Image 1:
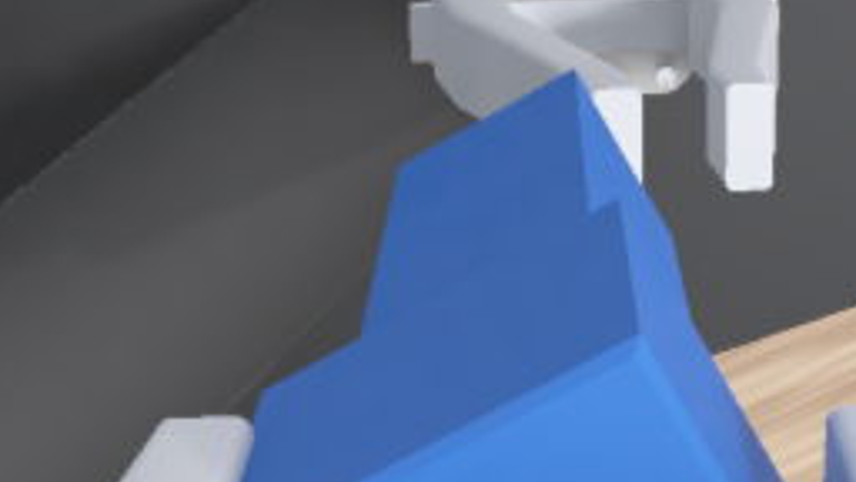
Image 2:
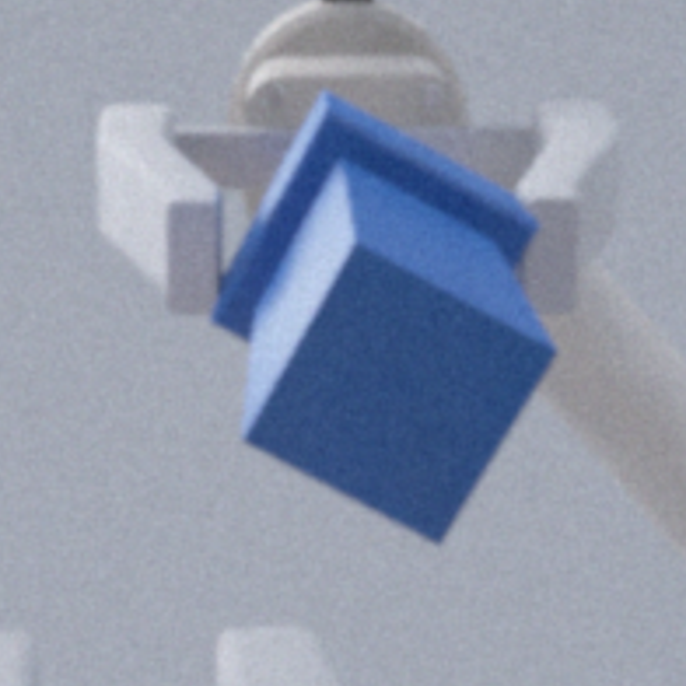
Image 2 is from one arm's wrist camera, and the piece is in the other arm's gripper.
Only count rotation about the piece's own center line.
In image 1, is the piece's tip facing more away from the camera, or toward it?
away

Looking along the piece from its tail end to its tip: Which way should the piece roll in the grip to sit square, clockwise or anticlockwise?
clockwise
